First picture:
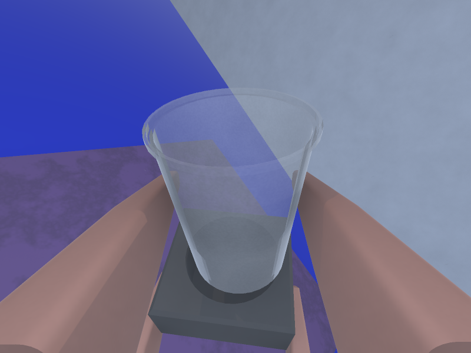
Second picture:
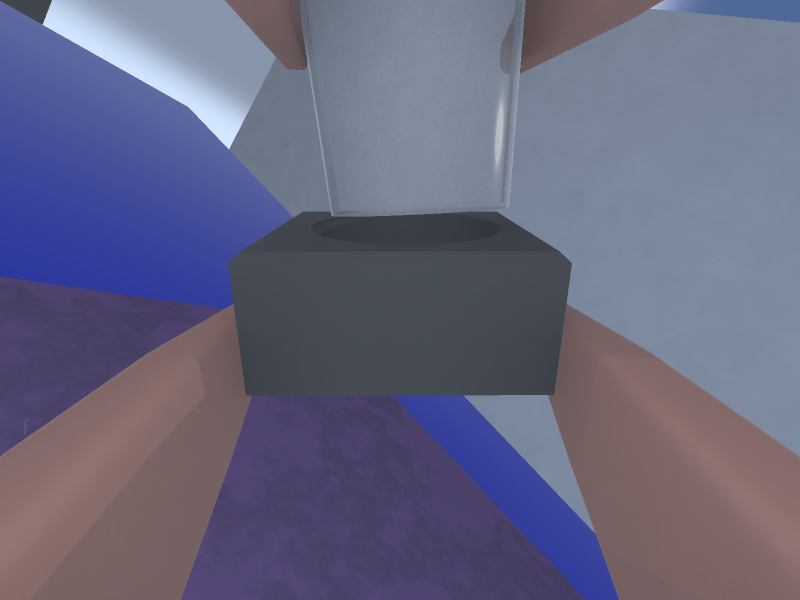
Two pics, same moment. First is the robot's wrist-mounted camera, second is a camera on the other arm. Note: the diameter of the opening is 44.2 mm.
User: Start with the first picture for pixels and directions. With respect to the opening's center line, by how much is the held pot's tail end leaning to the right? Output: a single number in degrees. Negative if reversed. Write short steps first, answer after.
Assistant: Tip at (239, 250)
50 mm back along its center line: (234, 162)
If it were straight, that would be at (240, 172)
The difference has a component of 5.4 px to the left
At about 3.0 px/mm, that's 5.4 / 3.0 = 1.8 mm
Its tail end leans asin(1.8 / 50) = 2° that way, so its tip points to the right
Answer: -2
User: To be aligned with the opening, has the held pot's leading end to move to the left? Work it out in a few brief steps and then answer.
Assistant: Tip at (239, 250), opening at (232, 254)
Gap along the axis ≈ 3.3 mm
Pushed straight in, it lands at (239, 254)
Its miss has a component of 6.7 px to the right
Scale that way ≈ 2.12 px/mm
Offset = 6.7 / 2.12 = 3.2 mm
Answer: yes
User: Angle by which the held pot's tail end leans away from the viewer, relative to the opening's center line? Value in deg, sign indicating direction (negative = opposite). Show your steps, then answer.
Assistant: If it were straight, the held pot would be seen about 29° from end-on
It's seen about 36° from end-on
Its tail end leans 36 - 29 = 7° away from the viewer, so its tip points toward the viewer
Answer: 7
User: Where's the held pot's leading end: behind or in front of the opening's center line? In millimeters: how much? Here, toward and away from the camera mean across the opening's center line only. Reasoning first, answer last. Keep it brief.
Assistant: The first picture: tip at (239, 250), opening at (232, 254)
The second picture: tip at (419, 211), opening at (405, 225)
Let g be the gap along the axis, d the offset away from the first picture's camera, and s the offset to the right in the first picture
s ≈ 3.2 mm
In the first picture it looks 1.6 mm out along the axis: 0.48 g + 0.88 d - 0.02 s = 1.6
In the second picture it looks 3.3 mm out along the axis: 0.99 g + 0.16 d + 0.02 s = 3.3
Solving: g = 3.2 mm, d = 0.1 mm
Answer: behind, 0.1 mm
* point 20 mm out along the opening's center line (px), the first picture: (231, 230)
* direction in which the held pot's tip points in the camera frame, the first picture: [0.04, 0.79, 0.62]
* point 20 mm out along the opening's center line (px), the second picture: (406, 134)
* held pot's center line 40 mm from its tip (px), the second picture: (412, 18)
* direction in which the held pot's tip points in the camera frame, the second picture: [0.05, 0.97, 0.23]
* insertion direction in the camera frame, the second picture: [0.00, 0.94, 0.33]
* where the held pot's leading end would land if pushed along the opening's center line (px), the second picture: (419, 224)
